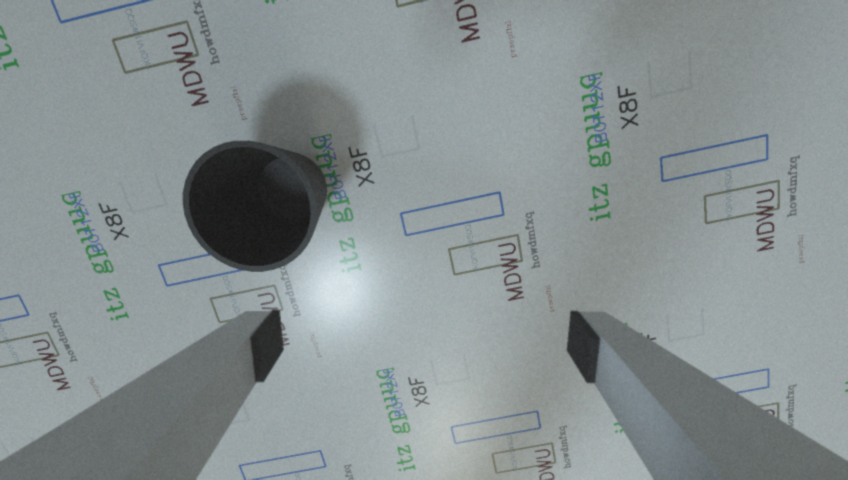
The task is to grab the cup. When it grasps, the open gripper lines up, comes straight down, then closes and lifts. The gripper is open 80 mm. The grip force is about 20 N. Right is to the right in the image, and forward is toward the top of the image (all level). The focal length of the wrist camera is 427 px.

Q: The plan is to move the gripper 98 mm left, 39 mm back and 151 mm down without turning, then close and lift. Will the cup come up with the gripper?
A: No.
